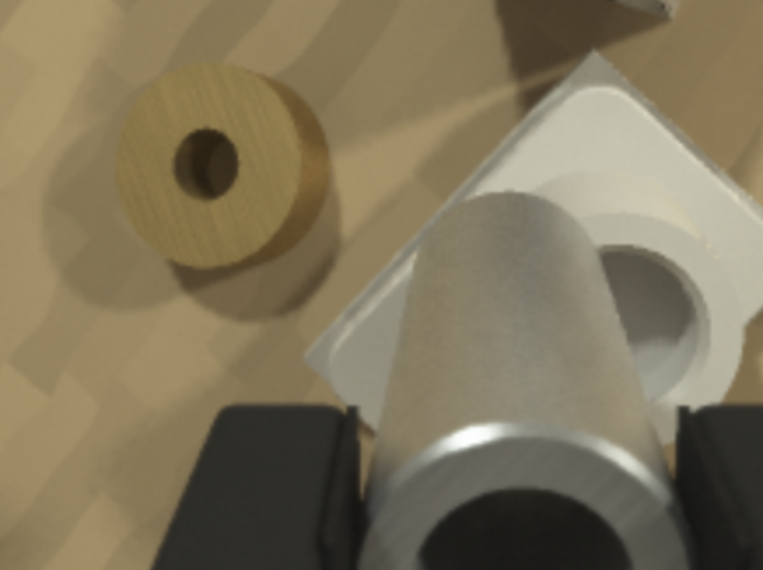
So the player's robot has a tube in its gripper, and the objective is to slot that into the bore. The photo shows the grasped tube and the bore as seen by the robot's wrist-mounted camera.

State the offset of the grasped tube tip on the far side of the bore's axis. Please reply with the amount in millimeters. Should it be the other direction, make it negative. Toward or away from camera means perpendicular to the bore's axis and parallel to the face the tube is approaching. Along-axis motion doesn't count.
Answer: -22.0

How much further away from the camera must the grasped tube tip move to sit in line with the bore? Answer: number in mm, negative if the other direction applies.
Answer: 22.0

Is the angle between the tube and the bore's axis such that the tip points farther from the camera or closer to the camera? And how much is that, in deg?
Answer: 0°

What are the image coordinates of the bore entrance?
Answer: (615, 336)

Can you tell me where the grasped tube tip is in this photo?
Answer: (507, 284)

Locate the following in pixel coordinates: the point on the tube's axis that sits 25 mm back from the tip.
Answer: (509, 329)

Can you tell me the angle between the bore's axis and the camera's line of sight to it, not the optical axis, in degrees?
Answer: 18

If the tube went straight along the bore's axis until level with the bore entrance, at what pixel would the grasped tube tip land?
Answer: (505, 243)

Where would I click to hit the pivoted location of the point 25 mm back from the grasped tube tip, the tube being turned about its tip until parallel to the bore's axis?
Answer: (509, 329)
